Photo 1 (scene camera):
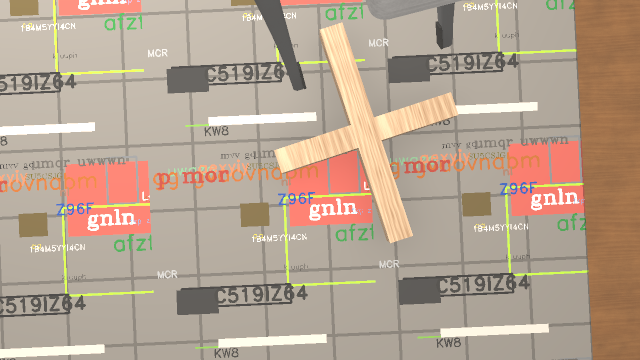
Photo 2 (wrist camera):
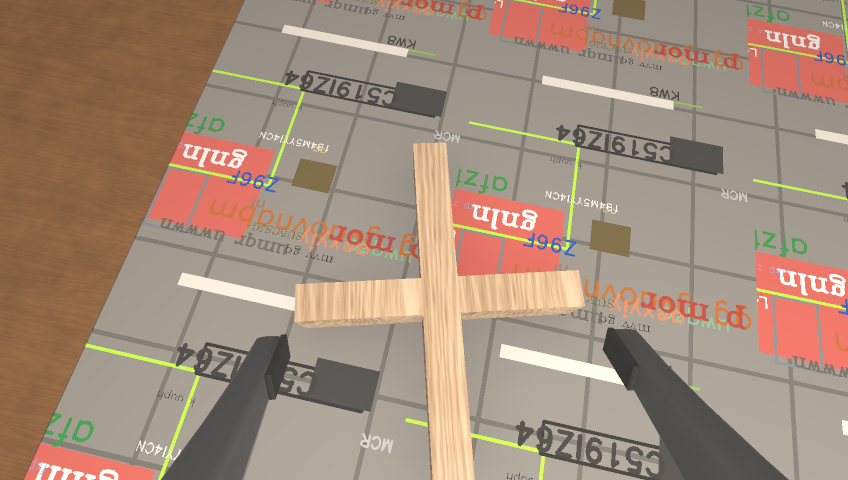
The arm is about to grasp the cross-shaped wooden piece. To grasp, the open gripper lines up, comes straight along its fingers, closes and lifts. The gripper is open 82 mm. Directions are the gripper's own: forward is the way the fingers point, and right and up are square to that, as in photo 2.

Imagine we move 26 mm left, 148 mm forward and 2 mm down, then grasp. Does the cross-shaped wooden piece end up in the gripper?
Yes

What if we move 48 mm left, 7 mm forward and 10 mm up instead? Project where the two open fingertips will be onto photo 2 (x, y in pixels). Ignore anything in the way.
(102, 300) and (422, 295)

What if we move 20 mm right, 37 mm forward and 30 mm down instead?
(380, 341) and (602, 336)

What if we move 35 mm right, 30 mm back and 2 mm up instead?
(434, 431) and (839, 420)

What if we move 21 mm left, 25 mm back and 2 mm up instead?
(151, 422) and (557, 411)
